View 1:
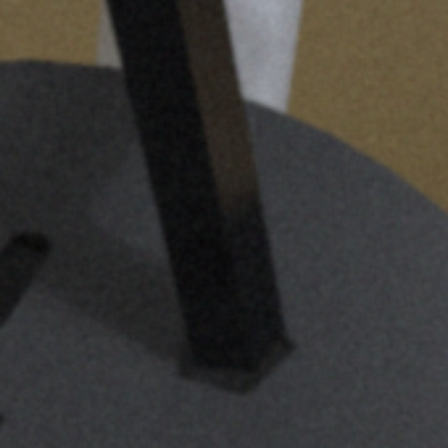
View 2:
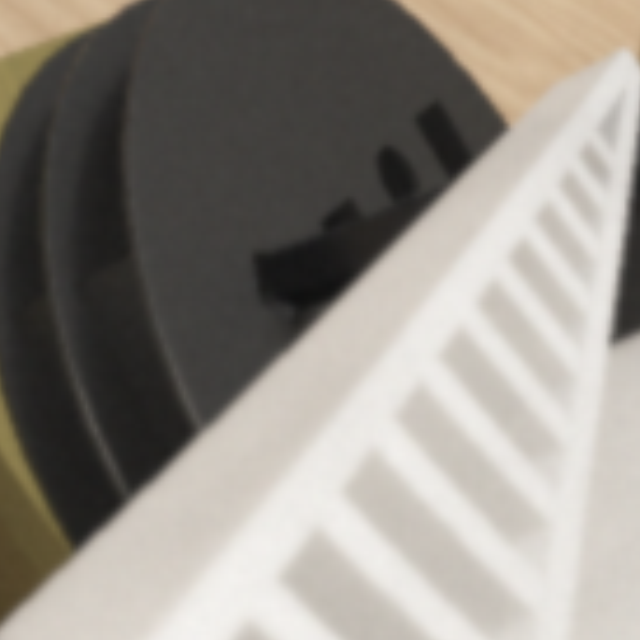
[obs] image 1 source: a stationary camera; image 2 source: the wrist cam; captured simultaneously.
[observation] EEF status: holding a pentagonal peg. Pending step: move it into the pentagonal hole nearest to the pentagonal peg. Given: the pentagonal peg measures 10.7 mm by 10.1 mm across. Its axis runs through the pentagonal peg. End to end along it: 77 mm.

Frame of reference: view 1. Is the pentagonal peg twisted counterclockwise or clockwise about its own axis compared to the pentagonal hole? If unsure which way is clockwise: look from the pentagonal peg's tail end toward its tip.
counterclockwise

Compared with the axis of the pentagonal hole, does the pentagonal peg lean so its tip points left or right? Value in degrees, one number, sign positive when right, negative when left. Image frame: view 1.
2

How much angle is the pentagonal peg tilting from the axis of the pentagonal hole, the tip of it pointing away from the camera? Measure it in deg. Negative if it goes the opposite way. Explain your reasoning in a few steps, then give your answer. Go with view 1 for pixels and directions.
If it were straight, the pentagonal peg would be seen about 39° from end-on
It's seen about 44° from end-on
Its tail end leans 44 - 39 = 5° farther from the camera, so its tip points closer to the camera
Final answer: -5
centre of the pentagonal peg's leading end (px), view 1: (234, 338)
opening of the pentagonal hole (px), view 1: (230, 345)
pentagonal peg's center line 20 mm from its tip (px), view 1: (204, 201)
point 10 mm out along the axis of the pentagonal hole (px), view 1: (220, 285)
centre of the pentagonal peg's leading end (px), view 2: (287, 278)
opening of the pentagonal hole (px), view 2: (281, 284)
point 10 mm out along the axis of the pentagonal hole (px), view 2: (330, 262)
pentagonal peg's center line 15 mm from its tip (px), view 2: (362, 251)
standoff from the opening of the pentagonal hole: 1.6 mm
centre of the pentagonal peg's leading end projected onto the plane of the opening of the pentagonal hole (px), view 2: (279, 281)
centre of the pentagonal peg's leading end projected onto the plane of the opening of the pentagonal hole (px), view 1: (235, 347)

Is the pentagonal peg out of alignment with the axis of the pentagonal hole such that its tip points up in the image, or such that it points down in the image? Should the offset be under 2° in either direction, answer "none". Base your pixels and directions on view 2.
up

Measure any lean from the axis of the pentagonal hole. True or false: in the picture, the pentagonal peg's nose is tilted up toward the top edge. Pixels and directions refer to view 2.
True
